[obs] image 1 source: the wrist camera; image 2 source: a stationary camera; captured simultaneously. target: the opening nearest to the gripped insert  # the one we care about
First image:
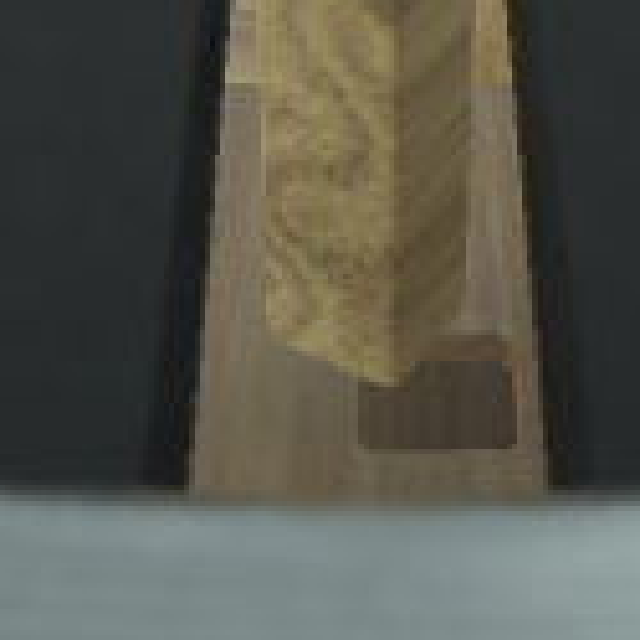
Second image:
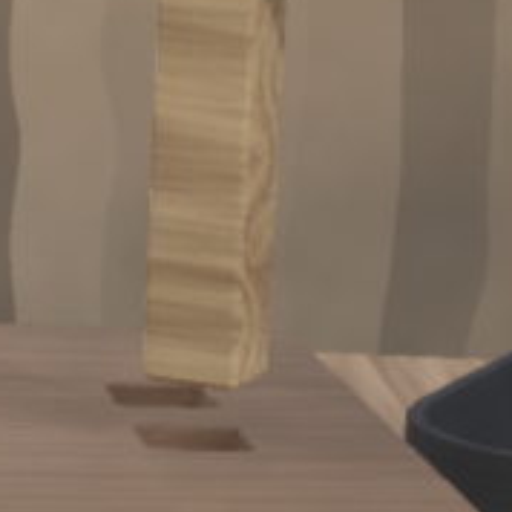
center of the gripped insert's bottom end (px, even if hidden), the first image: (367, 323)
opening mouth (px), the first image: (437, 391)
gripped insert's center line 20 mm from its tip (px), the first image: (367, 132)
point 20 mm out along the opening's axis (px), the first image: (442, 213)
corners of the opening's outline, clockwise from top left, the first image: (358, 336), (511, 334), (520, 446), (357, 449)
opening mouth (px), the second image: (193, 437)
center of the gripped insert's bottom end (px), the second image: (205, 377)
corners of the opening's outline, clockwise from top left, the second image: (131, 424), (235, 425), (256, 450), (149, 449)
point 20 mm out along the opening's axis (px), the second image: (201, 261)
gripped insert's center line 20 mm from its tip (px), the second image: (213, 196)
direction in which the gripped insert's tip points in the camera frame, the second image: [-0.09, 0.95, 0.31]
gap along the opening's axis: 8.0 mm
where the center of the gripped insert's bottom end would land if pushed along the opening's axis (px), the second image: (201, 448)
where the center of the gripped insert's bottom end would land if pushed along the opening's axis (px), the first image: (367, 391)
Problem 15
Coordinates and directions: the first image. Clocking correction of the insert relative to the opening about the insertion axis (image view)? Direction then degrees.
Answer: CCW 31 deg
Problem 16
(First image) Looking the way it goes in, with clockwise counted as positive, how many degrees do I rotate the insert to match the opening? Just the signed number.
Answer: -31
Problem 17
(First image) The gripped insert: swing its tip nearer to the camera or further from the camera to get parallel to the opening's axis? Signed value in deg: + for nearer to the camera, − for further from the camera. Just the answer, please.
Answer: 0
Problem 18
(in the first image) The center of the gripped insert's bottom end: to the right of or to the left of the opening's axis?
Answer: left
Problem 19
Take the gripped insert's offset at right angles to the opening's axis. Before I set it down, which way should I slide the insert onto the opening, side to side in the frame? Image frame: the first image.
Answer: Right
